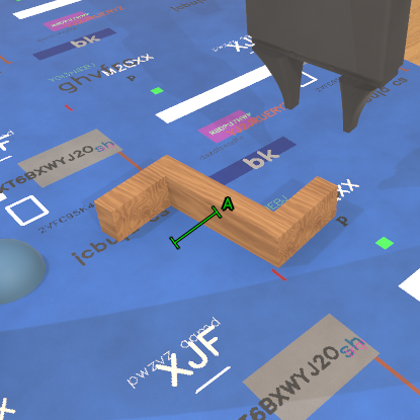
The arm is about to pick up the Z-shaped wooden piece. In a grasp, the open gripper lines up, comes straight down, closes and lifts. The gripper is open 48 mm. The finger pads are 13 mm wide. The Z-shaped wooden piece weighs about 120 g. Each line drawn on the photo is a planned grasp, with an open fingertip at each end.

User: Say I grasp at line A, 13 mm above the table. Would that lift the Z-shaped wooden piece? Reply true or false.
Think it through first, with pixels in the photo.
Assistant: Open fingertips: (174, 242) and (216, 212)
Way in: a finger hits the Z-shaped wooden piece at (220, 196).
Answer: false
